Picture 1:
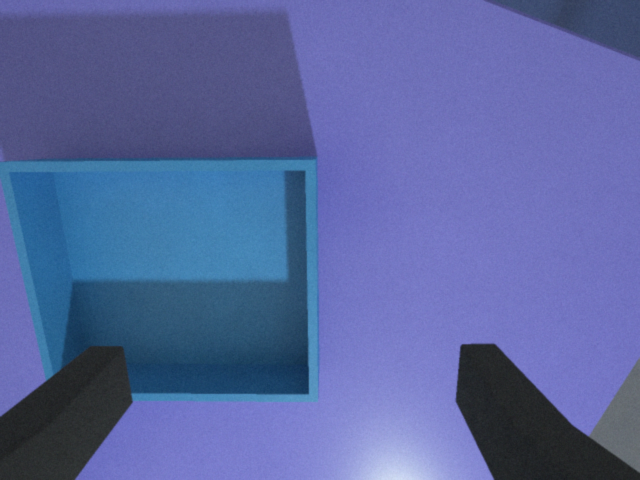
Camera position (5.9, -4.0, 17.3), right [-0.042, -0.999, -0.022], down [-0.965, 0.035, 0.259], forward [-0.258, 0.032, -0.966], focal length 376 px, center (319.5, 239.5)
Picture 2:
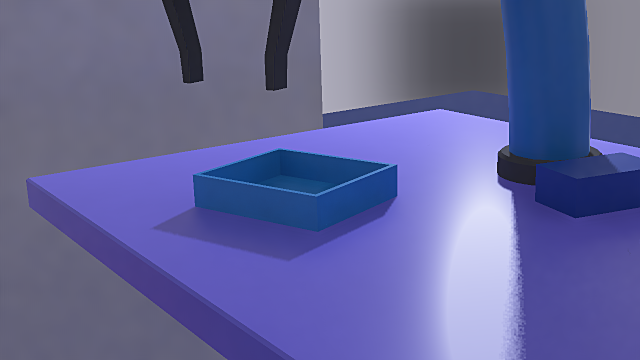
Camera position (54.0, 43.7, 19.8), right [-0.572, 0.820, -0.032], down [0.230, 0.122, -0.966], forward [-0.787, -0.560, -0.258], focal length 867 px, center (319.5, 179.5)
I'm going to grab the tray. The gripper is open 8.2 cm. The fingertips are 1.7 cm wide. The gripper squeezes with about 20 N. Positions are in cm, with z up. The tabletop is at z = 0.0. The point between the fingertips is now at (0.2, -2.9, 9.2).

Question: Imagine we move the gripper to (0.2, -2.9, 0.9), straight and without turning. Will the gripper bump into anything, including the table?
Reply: No

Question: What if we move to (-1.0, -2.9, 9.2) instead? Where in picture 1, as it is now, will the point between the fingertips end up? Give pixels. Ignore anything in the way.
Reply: (294, 417)

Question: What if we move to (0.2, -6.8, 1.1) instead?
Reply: (393, 265)

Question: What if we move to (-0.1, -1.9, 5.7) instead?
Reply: (272, 321)
